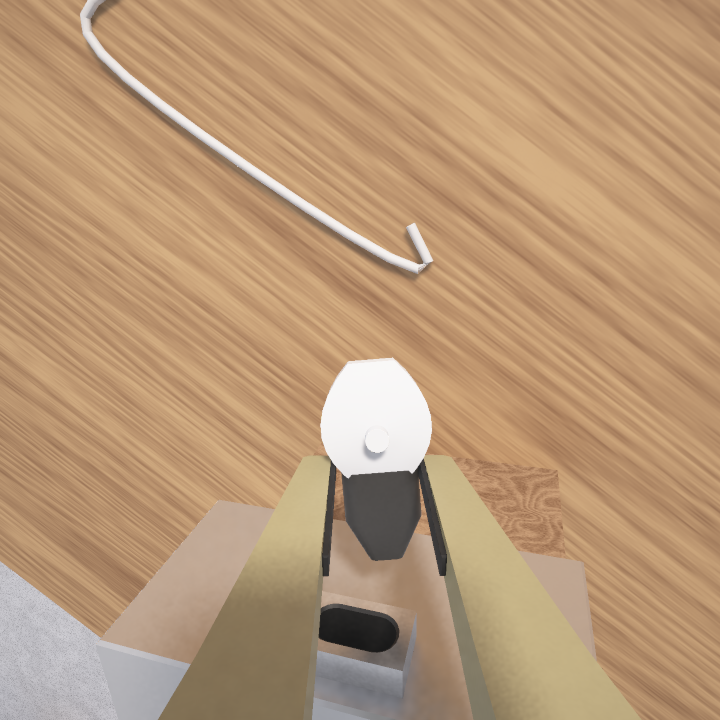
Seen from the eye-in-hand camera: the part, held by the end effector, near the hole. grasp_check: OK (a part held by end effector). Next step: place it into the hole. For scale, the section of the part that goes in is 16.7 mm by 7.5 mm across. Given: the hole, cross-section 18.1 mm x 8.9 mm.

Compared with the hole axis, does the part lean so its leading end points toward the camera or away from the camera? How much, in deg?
Toward, 15.1 degrees

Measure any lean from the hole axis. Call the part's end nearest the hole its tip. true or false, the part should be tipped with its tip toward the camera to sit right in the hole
false

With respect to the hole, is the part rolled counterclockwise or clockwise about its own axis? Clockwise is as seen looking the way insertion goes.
Counterclockwise

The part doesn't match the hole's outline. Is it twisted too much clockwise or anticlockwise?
anticlockwise

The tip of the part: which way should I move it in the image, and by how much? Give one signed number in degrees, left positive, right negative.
3.1°

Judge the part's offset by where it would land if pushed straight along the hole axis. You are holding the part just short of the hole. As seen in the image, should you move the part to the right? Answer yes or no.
No

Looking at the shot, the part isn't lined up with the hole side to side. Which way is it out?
Right

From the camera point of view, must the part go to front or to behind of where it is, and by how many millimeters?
To front, 7.9 mm
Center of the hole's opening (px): x=354, y=626
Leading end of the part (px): x=386, y=556
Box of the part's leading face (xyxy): [370, 551, 403, 560]
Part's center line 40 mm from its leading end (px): x=372, y=378
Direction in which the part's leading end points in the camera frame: [0.08, 0.99, 0.13]
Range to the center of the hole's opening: 12.8 cm
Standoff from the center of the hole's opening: 0.0119 m
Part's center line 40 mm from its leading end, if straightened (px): x=384, y=393
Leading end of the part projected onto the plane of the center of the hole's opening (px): x=387, y=596
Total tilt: 15.4 degrees
